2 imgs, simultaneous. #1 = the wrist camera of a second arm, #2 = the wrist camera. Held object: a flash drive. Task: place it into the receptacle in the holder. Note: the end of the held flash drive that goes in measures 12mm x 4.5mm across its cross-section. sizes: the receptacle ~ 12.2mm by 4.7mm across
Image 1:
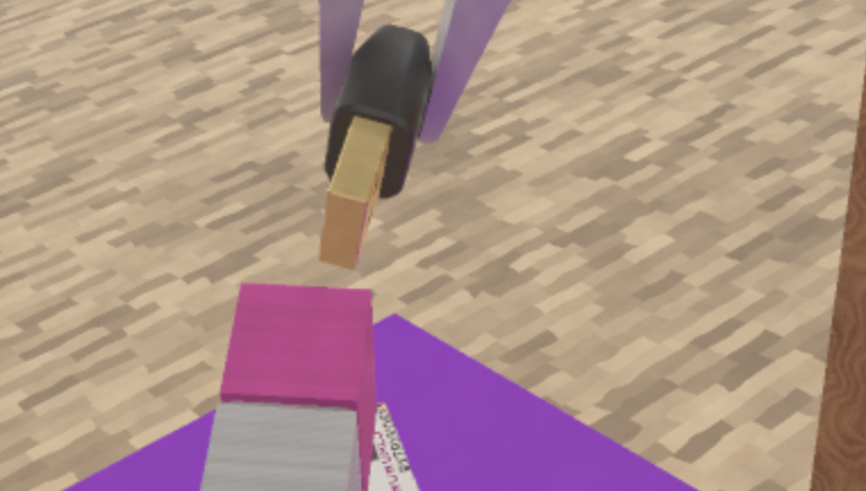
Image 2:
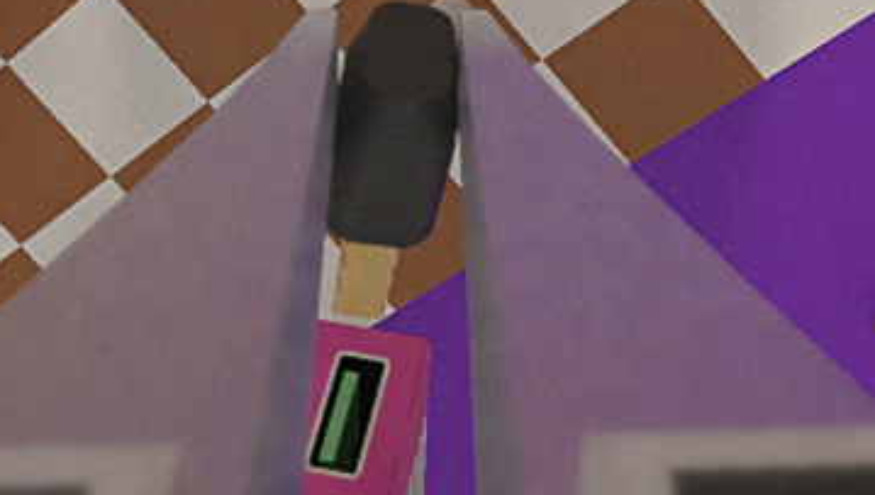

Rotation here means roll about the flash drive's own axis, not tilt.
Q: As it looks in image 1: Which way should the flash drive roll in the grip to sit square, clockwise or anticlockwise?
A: clockwise
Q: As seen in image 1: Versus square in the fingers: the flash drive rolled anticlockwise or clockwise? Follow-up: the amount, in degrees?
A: anticlockwise, 3°
